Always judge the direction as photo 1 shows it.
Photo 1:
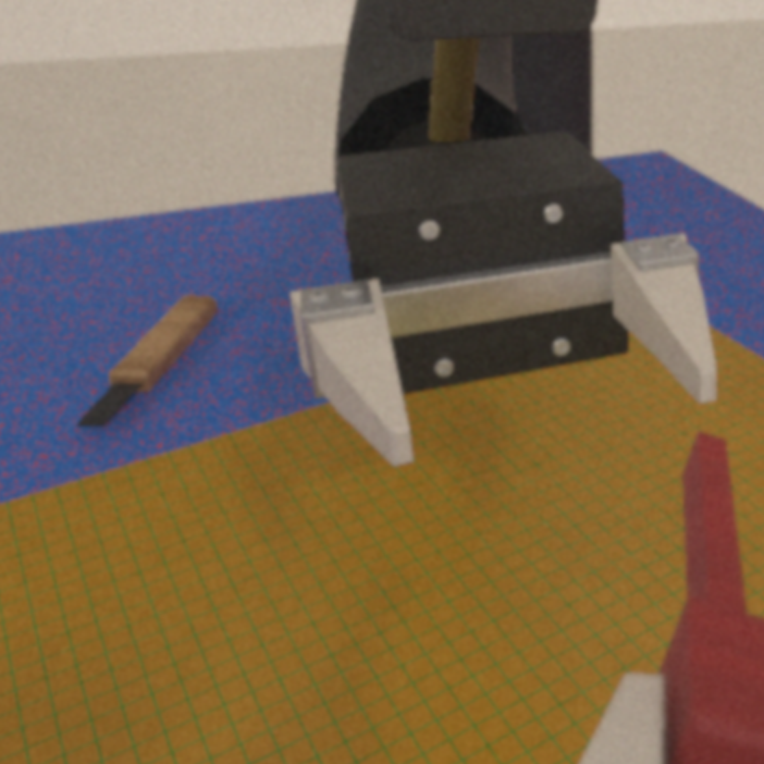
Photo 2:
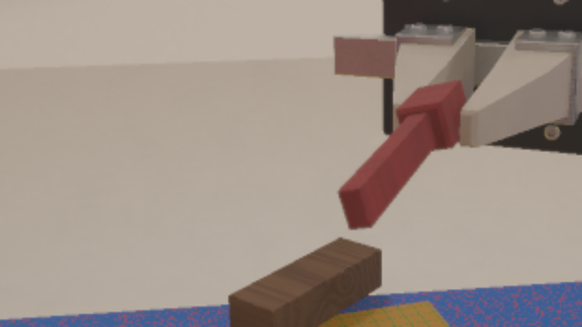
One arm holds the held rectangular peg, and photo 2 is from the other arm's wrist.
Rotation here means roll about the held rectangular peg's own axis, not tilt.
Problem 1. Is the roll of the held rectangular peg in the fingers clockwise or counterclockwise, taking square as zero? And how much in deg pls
clockwise, 15 degrees

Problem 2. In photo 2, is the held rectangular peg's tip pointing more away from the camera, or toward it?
toward

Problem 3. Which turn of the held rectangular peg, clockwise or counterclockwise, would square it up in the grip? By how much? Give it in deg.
counterclockwise, 15 degrees
